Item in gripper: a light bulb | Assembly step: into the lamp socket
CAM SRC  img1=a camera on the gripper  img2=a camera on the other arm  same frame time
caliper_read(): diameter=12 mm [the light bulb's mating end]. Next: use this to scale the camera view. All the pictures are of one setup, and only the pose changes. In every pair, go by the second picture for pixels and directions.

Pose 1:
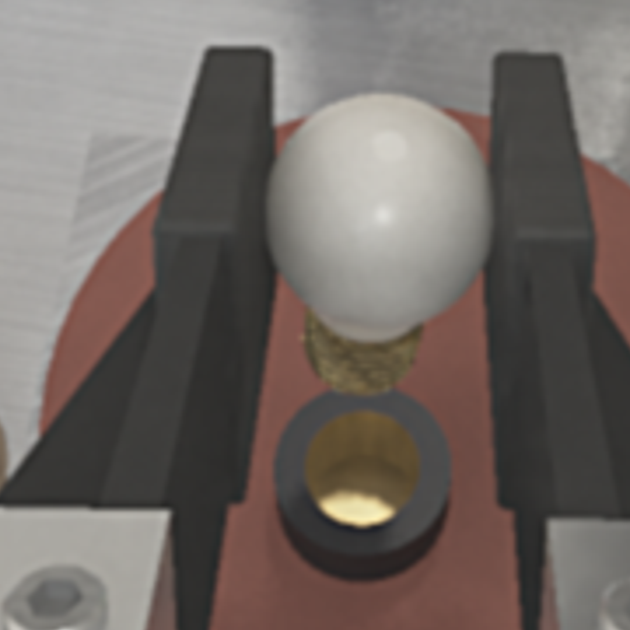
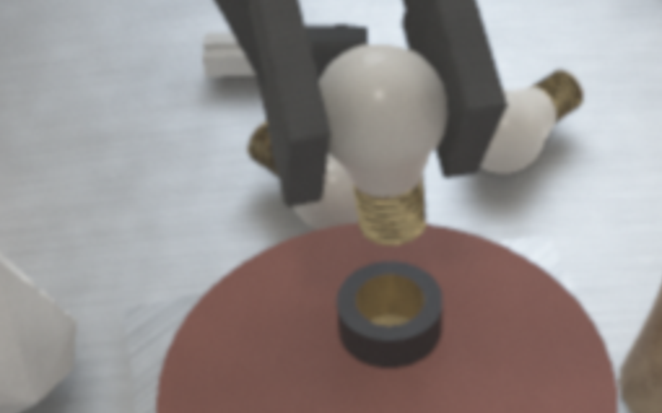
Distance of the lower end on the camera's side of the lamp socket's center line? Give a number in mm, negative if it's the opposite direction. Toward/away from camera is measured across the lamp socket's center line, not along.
2.9
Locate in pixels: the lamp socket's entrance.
(389, 299)
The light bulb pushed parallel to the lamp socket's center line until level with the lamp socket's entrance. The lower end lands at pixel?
(394, 310)

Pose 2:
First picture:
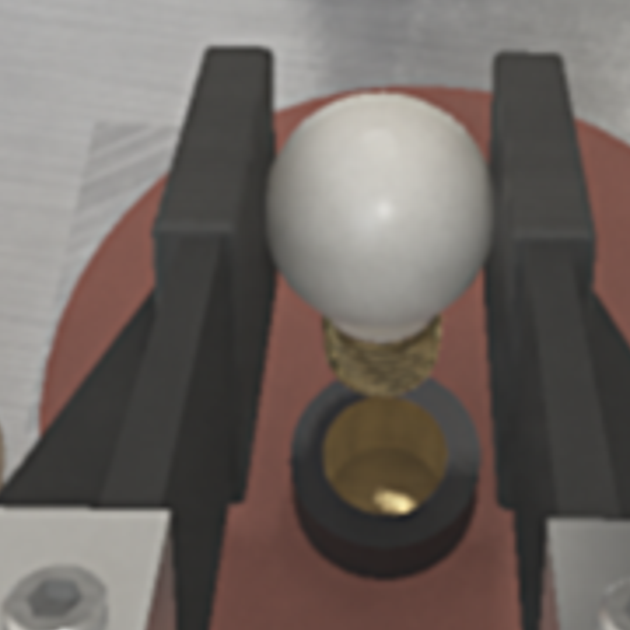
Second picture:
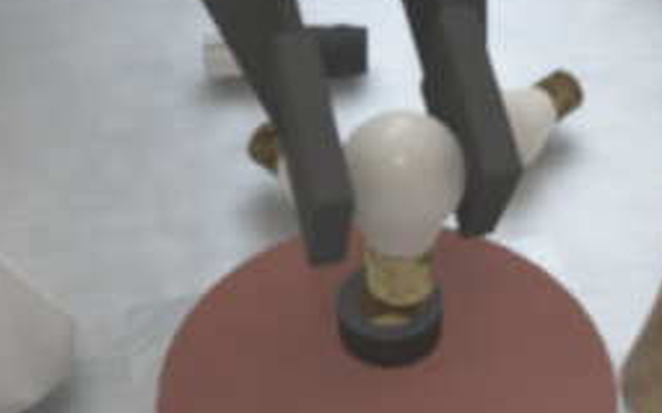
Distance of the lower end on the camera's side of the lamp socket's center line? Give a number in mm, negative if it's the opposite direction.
5.9
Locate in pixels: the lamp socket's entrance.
(389, 299)
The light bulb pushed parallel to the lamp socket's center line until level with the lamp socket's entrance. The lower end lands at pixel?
(400, 322)

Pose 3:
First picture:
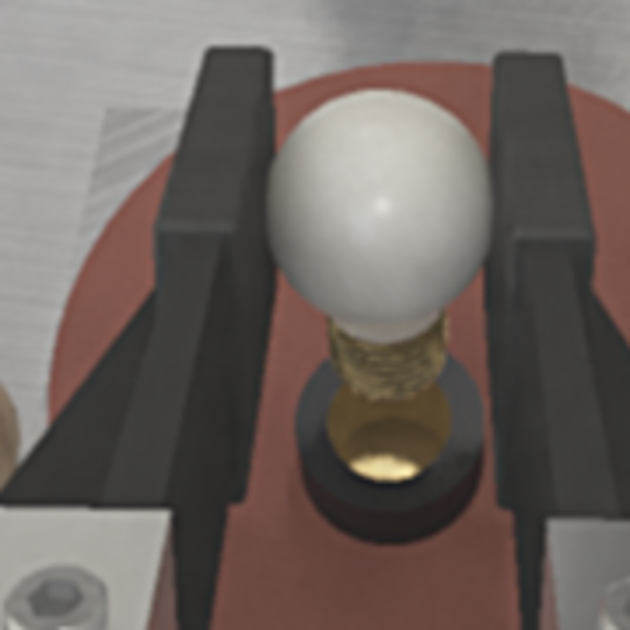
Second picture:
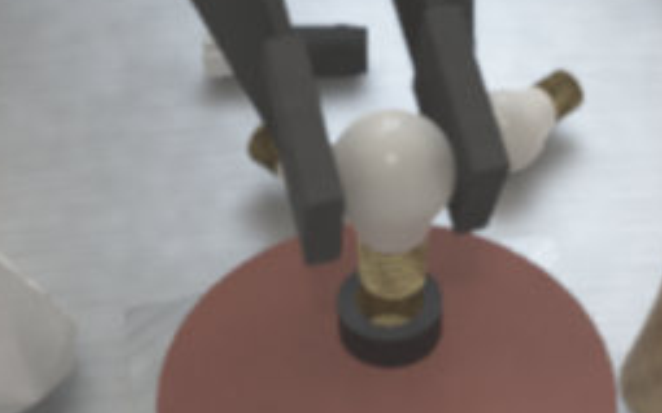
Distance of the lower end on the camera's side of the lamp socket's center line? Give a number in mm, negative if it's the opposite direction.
2.7
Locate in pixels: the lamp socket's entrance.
(389, 299)
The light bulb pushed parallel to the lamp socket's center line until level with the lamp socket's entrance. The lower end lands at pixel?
(393, 310)

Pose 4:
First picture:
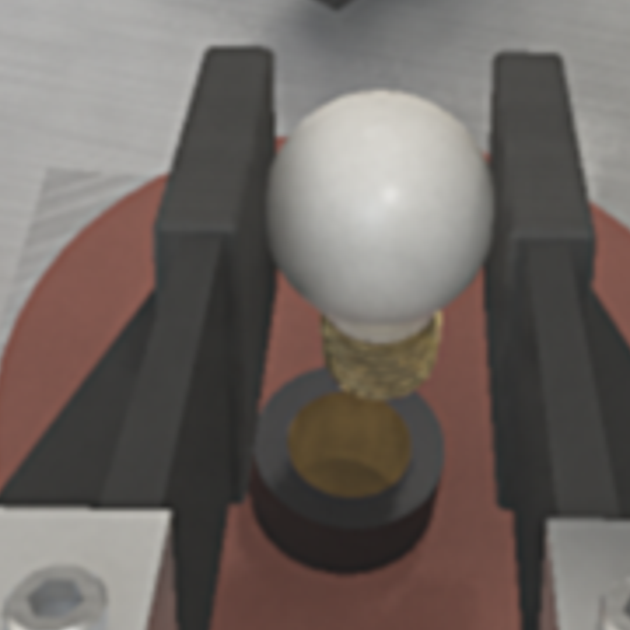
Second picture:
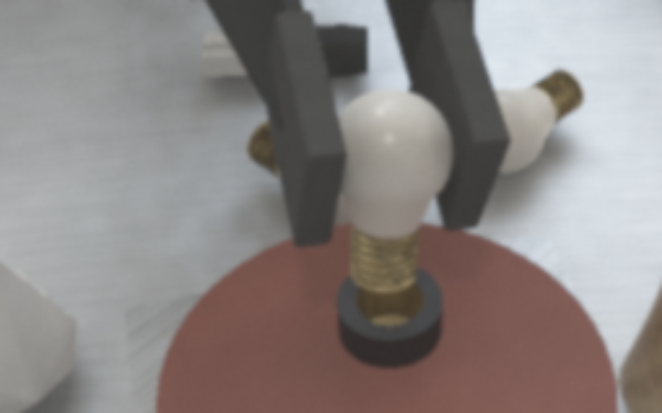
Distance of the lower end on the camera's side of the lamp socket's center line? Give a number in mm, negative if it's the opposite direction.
3.8
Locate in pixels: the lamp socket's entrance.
(389, 299)
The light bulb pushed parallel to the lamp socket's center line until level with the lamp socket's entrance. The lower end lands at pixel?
(384, 314)

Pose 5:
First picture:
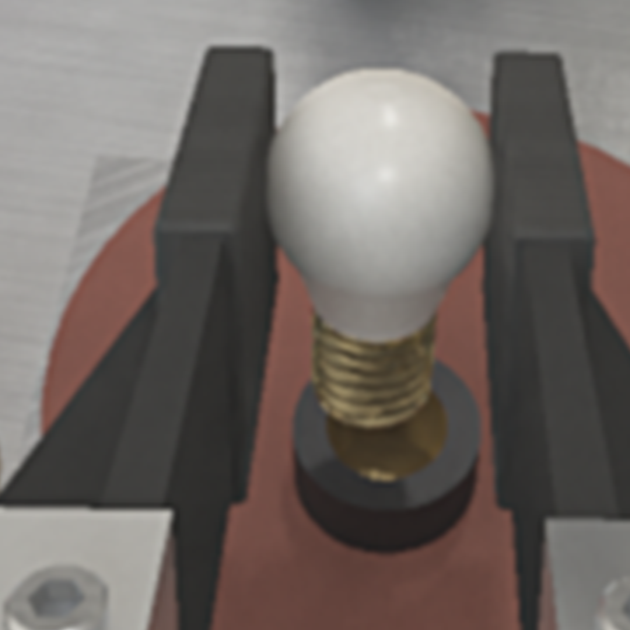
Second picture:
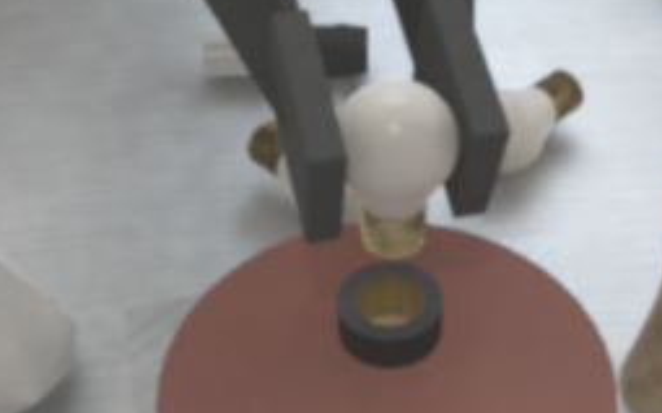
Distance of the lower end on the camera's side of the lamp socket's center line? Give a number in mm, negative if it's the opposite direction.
-4.2
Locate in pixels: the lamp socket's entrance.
(389, 299)
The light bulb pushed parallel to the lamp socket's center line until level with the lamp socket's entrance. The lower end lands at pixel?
(393, 282)
